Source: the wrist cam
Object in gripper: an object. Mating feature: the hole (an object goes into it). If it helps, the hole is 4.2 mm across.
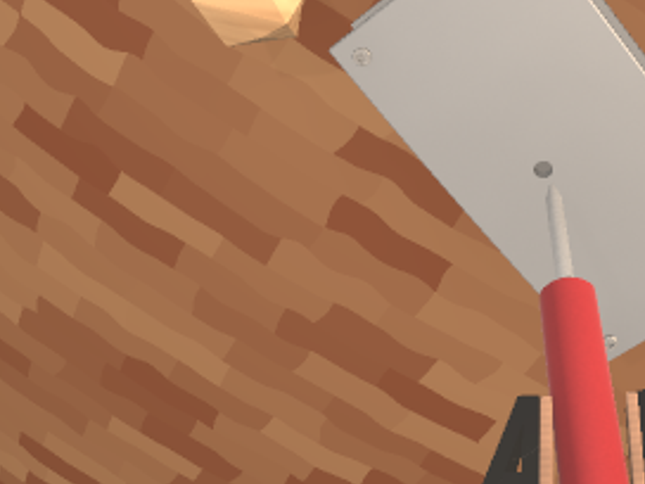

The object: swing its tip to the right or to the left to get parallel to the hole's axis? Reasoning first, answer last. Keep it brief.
Tip at [551, 183]
50 mm back along its center line: [577, 370]
If it were straight, that would be at [550, 318]
The difference has a component of 29.4 px to the right
At about 6.08 px/mm, that's 29.4 / 6.08 = 4.8 mm
Its tail end leans asin(4.8 / 50) = 6° that way, so its tip points to the left
Answer: right

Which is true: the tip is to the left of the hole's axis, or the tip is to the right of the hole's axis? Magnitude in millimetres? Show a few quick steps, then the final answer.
Tip at [551, 183], hole at [543, 169]
Gap along the axis ≈ 6.8 mm
Pushed straight in, it lands at [551, 169]
Its miss has a component of 8.0 px to the right
Scale that way ≈ 4.51 px/mm
Offset = 8.0 / 4.51 = 1.8 mm
Answer: 1.8 mm right

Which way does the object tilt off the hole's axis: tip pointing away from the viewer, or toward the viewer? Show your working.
If it were straight, the object would be seen about 26° from end-on
It's seen about 41° from end-on
Its tail end leans 41 - 26 = 15° away from the viewer, so its tip points toward the viewer
Answer: toward
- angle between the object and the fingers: 5°
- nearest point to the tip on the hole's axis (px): [543, 182]
